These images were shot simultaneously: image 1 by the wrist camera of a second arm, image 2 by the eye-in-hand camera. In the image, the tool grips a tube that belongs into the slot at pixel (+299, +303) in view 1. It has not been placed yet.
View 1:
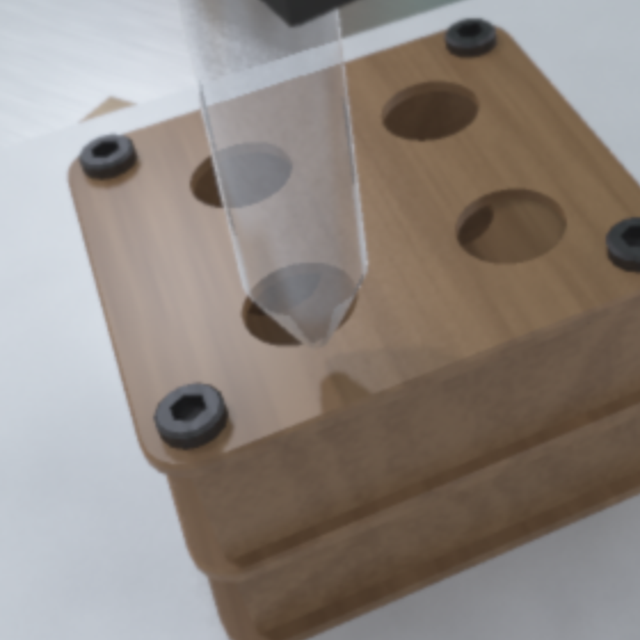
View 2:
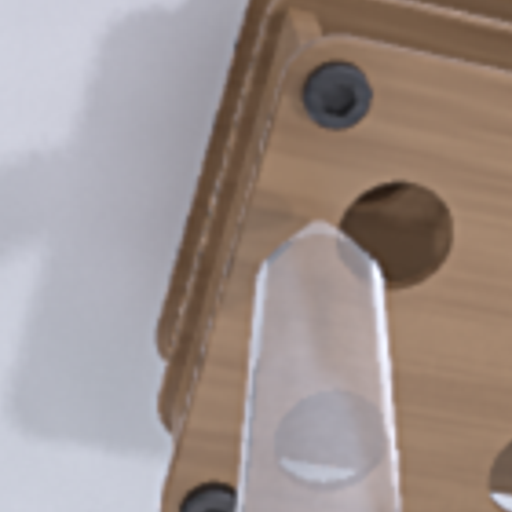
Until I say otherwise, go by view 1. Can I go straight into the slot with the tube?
Not yet. Tilt the tube's back end 4° left and 7° away from the camera, pivoting on its leading end. Move the tube 1 mm left and 9 mm away from the camera. Then guide it straight in.
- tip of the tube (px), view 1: [316, 336]
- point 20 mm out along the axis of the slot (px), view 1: [256, 154]
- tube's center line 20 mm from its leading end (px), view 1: [291, 194]
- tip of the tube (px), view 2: [319, 234]
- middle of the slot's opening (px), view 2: [395, 236]
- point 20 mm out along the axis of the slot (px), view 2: [436, 346]
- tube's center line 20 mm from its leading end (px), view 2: [319, 352]
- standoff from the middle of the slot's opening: 3 mm
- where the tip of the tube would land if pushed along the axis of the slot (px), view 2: [315, 218]
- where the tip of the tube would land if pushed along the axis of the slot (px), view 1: [322, 358]
